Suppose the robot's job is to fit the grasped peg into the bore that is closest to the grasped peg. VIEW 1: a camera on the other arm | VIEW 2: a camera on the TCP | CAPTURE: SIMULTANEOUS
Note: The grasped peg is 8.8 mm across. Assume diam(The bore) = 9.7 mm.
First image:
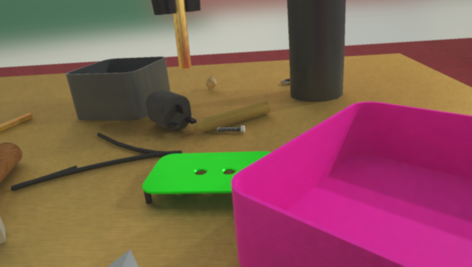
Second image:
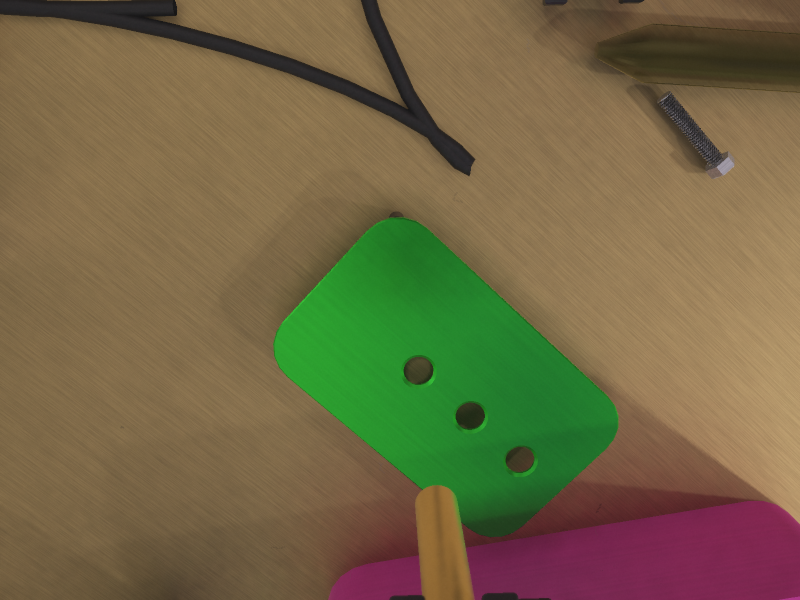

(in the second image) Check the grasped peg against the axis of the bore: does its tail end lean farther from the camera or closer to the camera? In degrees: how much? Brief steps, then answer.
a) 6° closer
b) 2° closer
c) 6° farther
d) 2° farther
Tip at (436, 503)
20 mm back along its center line: (444, 565)
If it were straight, that would be at (443, 561)
The difference has a component of 3.8 px farther from the camera
At about 4.84 px/mm, that's 3.8 / 4.84 = 0.8 mm
Its tail end leans asin(0.8 / 20) = 2° that way, so its tip points closer to the camera
Answer: d

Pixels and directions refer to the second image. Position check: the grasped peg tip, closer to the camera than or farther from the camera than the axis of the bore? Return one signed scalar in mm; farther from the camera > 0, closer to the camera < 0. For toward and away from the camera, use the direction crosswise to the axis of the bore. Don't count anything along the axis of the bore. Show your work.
The second image: tip at (436, 503), bore at (418, 372)
The first image: tip at (185, 67), bore at (200, 171)
Let g be the gap along the axis, d the offset away from the second image's camera, and s the offset to the right in the second image
s ≈ 0.1 mm
In the second image it looks 27.4 mm out along the axis: 0.35 g + 0.94 d = 27.4
In the first image it looks 75.8 mm out along the axis: 0.88 g - 0.38 d + 0.27 s = 75.8
Solving: g = 85.0 mm, d = -2.5 mm
Answer: -2.5
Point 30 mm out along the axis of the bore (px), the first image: (196, 137)
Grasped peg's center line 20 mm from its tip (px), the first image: (182, 38)
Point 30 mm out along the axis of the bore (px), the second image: (423, 409)
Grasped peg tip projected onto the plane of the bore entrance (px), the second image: (418, 365)
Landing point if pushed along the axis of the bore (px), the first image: (198, 170)
